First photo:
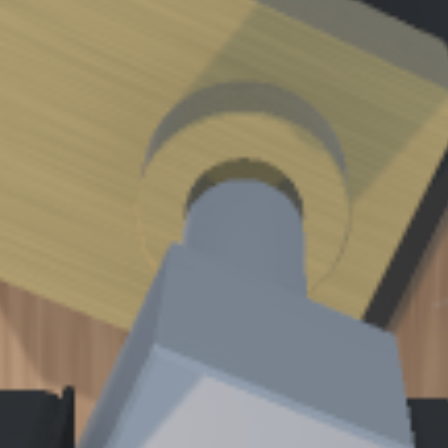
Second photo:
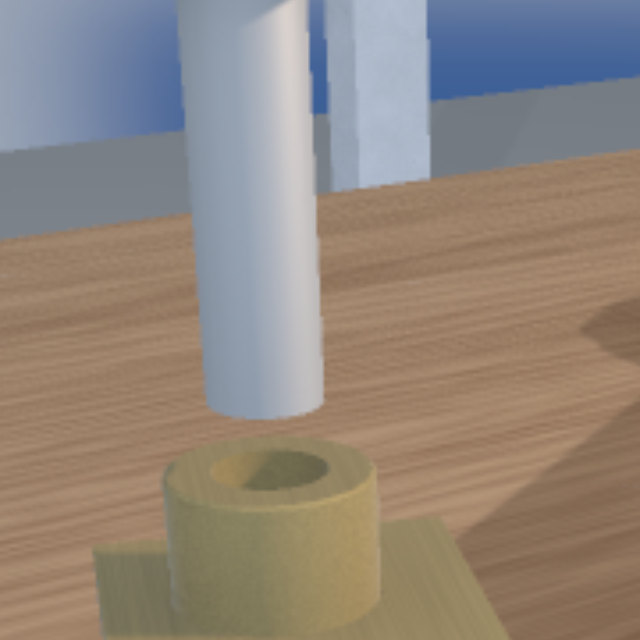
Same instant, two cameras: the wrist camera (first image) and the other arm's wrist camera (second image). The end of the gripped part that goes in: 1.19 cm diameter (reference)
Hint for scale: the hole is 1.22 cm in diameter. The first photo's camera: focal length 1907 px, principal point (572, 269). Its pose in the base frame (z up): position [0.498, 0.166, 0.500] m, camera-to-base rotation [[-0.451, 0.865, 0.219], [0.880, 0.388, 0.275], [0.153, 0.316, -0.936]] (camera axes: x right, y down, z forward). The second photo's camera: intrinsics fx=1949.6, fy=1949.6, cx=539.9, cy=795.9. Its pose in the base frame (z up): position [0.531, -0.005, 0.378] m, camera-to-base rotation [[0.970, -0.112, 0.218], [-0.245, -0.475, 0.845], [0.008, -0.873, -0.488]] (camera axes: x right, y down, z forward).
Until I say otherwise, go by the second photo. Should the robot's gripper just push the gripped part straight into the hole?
Yes. It's lined up and straight, so slide it straight in.

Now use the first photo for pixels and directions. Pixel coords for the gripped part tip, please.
(243, 236)

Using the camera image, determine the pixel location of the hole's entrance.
(244, 215)

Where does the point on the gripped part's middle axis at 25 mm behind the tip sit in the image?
(239, 322)

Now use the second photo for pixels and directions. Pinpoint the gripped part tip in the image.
(265, 400)

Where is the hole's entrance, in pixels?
(269, 469)

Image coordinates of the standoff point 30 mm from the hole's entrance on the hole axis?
(251, 170)

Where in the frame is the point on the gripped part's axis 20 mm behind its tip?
(253, 198)

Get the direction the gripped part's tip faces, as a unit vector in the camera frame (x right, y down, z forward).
[-0.01, 0.87, 0.49]

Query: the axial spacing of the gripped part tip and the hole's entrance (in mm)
7.4 mm

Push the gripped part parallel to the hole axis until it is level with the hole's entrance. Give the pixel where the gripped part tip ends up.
(269, 469)

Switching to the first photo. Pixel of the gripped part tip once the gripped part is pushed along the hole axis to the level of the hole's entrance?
(244, 215)
